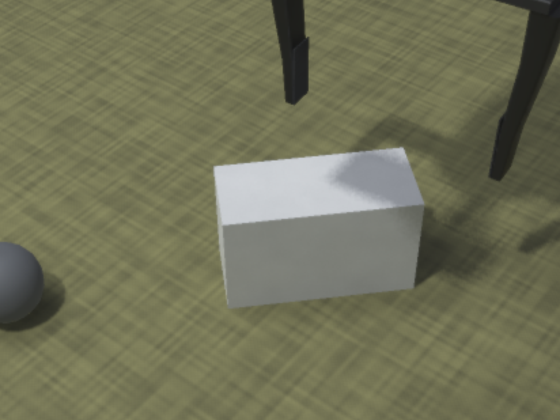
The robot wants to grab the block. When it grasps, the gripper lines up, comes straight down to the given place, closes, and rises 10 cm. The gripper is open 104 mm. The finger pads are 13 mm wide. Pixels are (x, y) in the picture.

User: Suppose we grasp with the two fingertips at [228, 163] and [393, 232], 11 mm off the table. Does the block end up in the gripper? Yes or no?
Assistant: No
